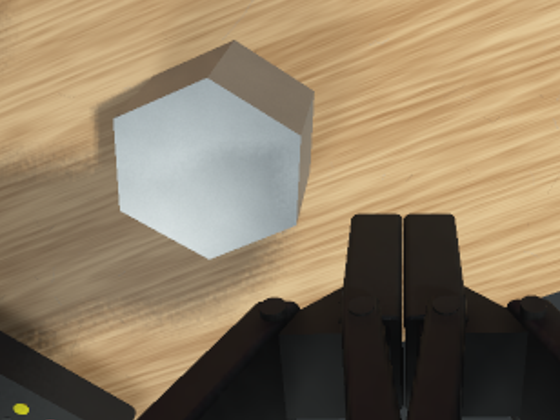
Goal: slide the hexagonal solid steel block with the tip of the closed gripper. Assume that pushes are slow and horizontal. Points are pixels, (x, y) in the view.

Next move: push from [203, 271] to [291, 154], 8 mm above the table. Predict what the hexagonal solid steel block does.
It slides, and turns counterclockwise by about 40° (seen from above).
